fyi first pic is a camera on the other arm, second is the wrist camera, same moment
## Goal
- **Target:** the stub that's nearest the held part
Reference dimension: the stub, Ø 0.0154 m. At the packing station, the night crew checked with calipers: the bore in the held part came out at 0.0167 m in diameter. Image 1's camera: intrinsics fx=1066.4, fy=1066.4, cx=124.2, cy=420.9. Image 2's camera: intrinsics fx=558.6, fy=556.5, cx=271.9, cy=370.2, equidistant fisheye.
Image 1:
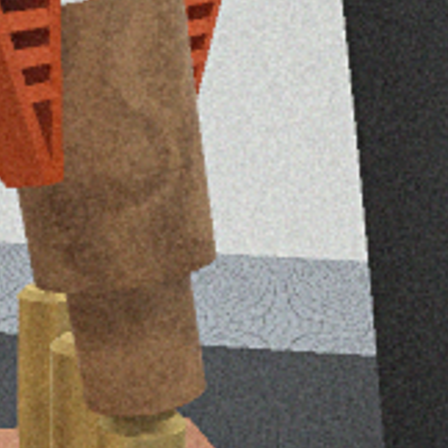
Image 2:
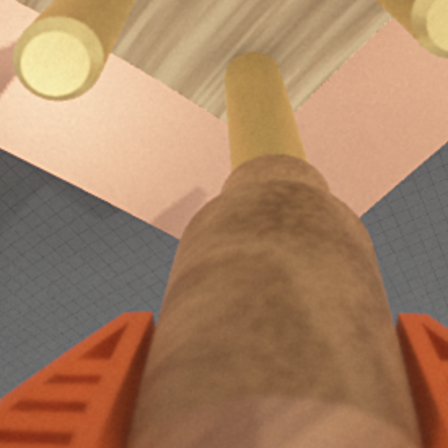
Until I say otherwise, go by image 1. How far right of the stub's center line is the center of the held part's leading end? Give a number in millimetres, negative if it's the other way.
0.4

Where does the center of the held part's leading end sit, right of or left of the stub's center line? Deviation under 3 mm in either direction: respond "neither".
neither

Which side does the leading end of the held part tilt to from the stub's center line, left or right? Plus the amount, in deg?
right, 10.4 deg
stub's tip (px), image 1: x=142, y=410
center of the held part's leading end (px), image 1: x=145, y=394
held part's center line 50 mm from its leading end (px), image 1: x=97, y=90
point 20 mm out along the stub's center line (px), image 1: x=146, y=296
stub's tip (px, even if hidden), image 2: x=274, y=194
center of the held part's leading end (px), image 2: x=275, y=205
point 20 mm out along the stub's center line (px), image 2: x=286, y=263
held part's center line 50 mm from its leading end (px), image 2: x=275, y=407
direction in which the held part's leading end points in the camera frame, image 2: [0.01, -0.69, 0.73]
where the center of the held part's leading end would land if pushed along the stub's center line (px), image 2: x=274, y=196
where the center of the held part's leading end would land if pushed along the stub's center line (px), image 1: x=144, y=411

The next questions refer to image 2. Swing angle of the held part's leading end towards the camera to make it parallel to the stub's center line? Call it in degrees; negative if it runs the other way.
9.4

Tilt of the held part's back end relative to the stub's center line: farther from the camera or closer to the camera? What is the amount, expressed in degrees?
closer, 9.4 deg

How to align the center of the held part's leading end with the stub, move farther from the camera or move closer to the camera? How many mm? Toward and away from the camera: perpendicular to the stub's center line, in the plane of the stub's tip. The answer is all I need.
closer, 0.5 mm
